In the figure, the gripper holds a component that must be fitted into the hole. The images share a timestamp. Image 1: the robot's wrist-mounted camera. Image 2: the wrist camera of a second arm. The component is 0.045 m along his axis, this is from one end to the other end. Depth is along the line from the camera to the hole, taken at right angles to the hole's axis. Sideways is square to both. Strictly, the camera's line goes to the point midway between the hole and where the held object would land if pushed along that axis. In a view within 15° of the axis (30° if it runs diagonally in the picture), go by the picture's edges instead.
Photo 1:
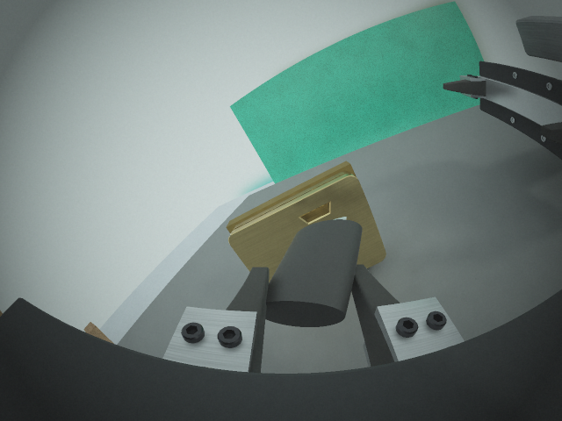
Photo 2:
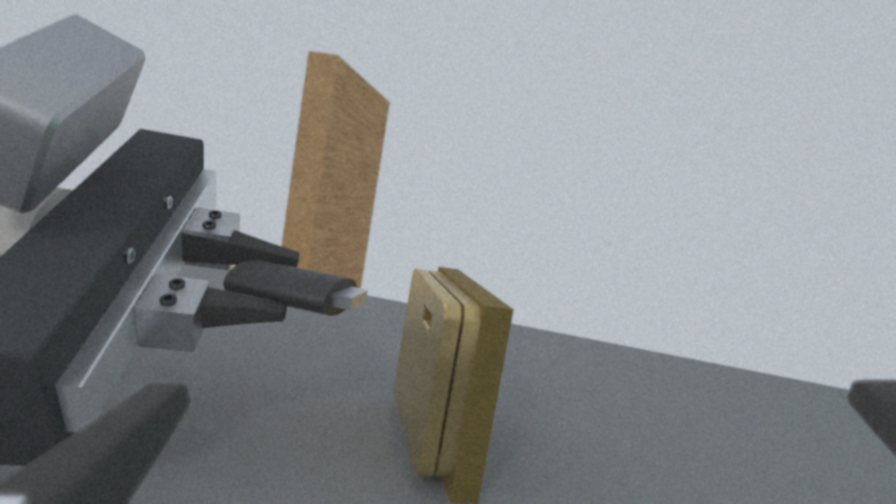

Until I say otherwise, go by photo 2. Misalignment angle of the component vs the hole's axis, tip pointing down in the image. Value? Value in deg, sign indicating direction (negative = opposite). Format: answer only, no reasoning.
5
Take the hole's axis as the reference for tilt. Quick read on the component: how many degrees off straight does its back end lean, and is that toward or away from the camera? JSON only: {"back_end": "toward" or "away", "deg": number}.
{"back_end": "away", "deg": 23}
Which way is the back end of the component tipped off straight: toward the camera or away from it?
The back end is tipped away from the camera.
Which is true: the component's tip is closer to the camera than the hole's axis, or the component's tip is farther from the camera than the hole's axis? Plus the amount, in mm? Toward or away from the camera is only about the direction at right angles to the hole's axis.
Closer, 6 mm
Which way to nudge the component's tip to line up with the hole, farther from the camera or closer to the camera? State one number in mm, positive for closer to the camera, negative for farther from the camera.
-6
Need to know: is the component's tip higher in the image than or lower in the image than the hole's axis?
Higher
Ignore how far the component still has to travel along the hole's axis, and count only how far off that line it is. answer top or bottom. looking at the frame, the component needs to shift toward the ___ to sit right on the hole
bottom
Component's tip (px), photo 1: (330, 225)
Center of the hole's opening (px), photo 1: (316, 214)
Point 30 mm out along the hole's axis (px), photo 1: (325, 241)
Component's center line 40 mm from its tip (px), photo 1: (300, 301)
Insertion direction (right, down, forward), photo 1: [0.03, -0.37, 0.93]
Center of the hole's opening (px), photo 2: (426, 317)
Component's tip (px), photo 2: (359, 300)
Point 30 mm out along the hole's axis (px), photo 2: (348, 308)
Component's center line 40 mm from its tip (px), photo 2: (260, 279)
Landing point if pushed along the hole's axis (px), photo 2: (430, 309)
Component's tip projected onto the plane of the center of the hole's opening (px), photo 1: (321, 203)
